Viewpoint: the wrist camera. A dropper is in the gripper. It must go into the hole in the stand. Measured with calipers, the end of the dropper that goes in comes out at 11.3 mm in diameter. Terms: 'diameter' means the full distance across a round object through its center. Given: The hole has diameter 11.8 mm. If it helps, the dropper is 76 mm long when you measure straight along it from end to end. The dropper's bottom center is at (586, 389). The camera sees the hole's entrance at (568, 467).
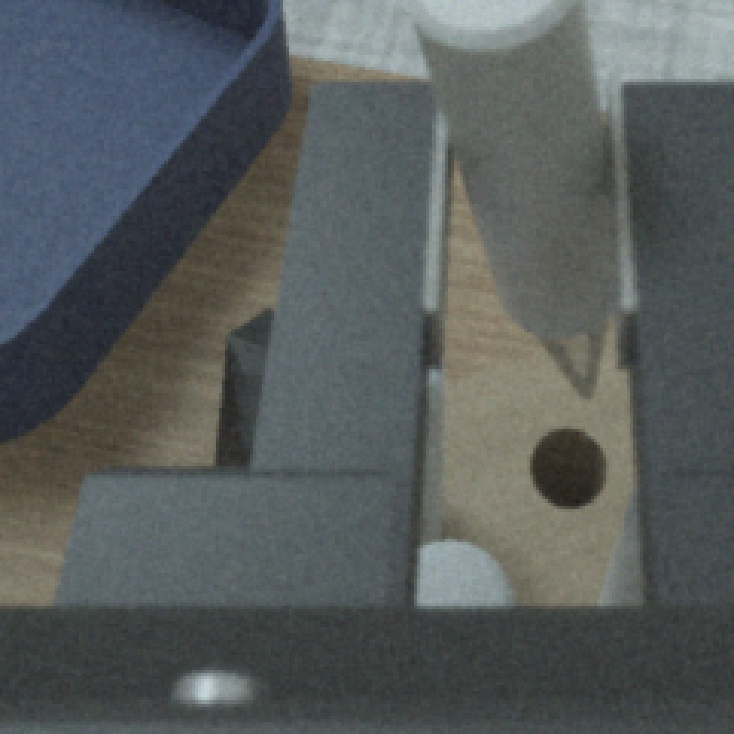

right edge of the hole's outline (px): (607, 477)
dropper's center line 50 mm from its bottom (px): (534, 160)
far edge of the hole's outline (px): (576, 429)
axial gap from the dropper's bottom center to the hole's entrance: 44 mm
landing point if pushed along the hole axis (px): (559, 524)
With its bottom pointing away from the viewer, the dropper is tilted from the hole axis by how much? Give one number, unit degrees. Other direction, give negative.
4
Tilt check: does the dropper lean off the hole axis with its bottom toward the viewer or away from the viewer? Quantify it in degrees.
away, 4°
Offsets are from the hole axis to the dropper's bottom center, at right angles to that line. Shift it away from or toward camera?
Away
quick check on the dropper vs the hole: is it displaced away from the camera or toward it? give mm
toward the camera, 8 mm
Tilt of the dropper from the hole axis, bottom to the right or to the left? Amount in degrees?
right, 10°
